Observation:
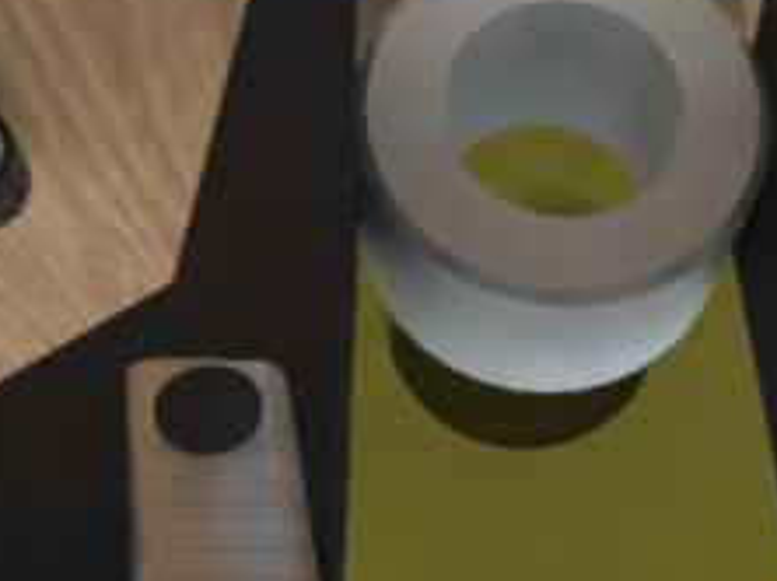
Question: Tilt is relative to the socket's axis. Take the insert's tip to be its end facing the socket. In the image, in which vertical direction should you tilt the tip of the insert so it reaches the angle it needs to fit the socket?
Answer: Up

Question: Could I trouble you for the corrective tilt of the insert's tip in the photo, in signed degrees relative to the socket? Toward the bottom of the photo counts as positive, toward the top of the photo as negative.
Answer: -7°

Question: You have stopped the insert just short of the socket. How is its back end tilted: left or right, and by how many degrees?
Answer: Right, 2°

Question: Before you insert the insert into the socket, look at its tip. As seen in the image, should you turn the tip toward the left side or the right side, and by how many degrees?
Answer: The right side, 2 degrees

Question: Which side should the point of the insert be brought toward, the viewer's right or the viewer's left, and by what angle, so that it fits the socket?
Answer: The viewer's right, 2°

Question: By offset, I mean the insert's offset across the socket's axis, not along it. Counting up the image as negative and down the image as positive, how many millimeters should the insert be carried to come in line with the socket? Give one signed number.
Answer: -3 mm

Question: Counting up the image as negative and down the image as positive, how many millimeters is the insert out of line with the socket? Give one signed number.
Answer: +3 mm
